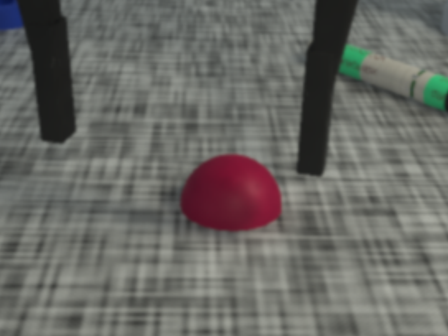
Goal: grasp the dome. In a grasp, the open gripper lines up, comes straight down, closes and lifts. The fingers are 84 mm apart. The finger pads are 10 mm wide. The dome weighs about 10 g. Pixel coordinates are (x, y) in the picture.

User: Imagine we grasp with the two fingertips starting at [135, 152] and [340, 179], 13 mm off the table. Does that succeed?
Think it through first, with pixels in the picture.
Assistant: Way in: clear.
The fingers overlap it by 7 mm from their tips.
They meet a corner or a slope.
That's too steep for friction to hold.
Answer: No
